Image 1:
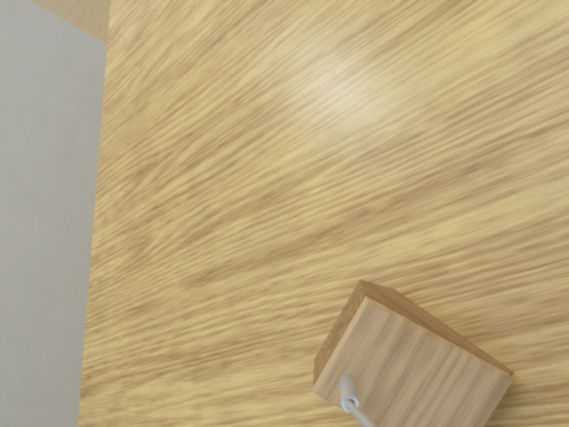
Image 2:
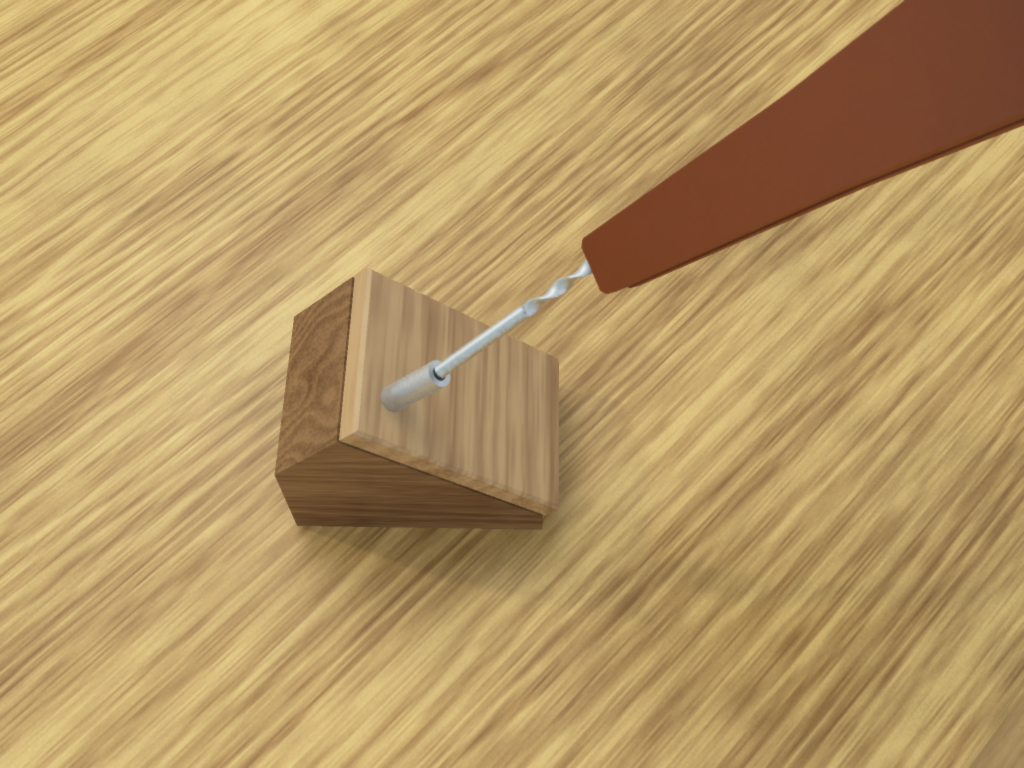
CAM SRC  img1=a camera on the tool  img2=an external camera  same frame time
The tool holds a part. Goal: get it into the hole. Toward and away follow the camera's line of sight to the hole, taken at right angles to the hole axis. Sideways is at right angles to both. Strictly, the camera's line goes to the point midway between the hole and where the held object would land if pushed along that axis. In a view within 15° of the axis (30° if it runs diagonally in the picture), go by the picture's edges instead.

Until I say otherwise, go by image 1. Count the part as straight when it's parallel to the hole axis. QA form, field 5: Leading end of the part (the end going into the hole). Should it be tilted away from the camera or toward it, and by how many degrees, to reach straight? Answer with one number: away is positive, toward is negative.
-8°

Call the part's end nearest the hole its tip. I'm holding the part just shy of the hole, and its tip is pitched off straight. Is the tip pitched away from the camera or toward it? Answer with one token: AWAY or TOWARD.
AWAY

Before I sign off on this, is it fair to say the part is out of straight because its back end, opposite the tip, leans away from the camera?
No

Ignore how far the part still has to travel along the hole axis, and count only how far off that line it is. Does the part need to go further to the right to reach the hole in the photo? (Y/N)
Y

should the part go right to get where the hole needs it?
yes

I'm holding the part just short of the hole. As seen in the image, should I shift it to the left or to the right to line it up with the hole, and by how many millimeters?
To the right, 1 mm

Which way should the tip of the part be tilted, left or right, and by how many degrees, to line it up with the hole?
Right, 18 degrees

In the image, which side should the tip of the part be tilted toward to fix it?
Right

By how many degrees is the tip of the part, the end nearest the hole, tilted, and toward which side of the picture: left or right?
18° to the left
